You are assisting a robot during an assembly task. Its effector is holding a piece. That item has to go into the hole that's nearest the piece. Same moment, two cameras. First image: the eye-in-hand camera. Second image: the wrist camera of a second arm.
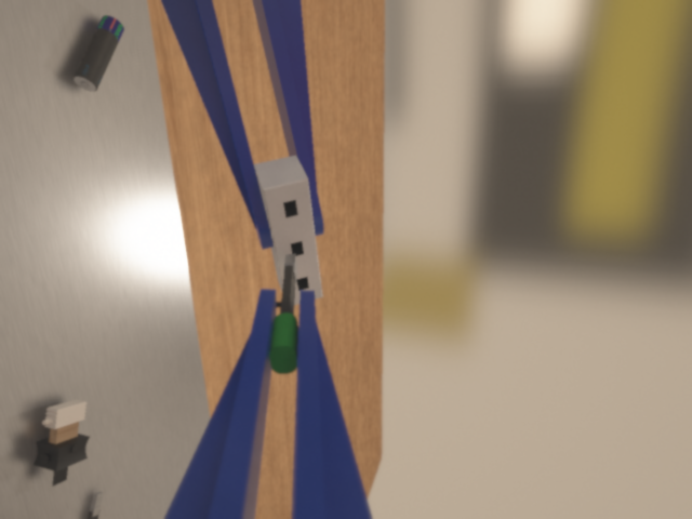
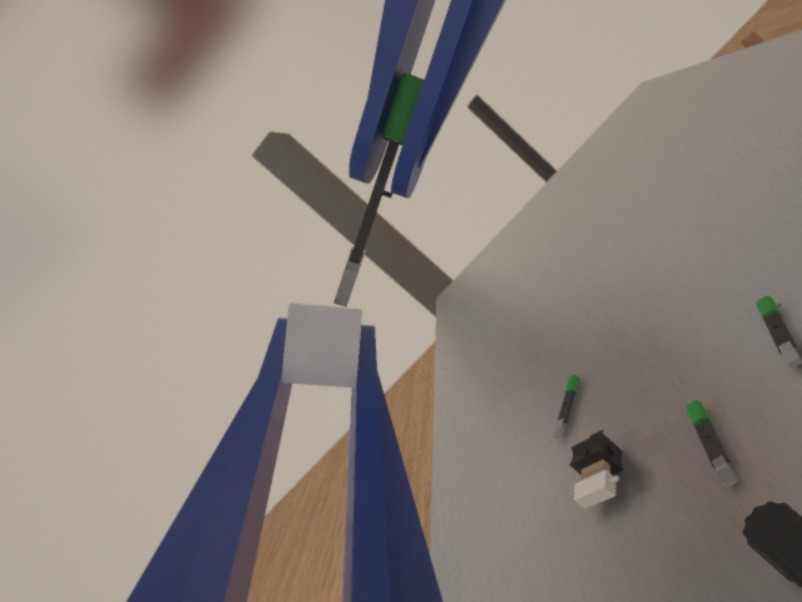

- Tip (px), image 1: (291, 260)
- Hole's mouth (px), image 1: (297, 249)
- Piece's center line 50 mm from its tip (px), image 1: (285, 339)
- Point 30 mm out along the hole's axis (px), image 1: (320, 306)
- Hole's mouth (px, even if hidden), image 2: (327, 312)
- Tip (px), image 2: (340, 303)
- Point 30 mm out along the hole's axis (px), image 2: (337, 199)
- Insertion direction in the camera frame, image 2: [-0.08, 0.99, -0.08]
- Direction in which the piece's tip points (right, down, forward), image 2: [-0.33, 0.92, 0.20]
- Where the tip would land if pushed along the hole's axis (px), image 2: (339, 314)
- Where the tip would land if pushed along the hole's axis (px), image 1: (289, 255)
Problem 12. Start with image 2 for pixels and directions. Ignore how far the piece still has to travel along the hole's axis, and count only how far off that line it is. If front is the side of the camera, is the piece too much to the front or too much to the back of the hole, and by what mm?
Too much to the back, 2.2 mm.
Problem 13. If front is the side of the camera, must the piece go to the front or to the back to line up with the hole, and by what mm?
To the front, 2.2 mm.
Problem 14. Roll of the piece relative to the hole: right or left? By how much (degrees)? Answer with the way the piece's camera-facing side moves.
Left, 2°
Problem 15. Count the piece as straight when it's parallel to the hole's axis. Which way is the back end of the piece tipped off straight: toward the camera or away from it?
The back end is tipped toward the camera.
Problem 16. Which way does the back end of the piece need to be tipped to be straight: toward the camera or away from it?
The back end needs to be tipped away from the camera.
